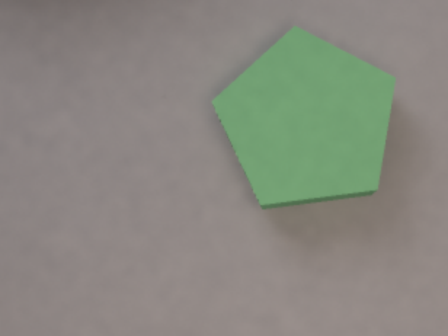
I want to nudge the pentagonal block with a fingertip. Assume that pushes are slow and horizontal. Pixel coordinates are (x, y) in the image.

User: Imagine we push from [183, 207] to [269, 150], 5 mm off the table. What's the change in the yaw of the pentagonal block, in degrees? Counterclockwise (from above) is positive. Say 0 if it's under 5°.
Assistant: 0
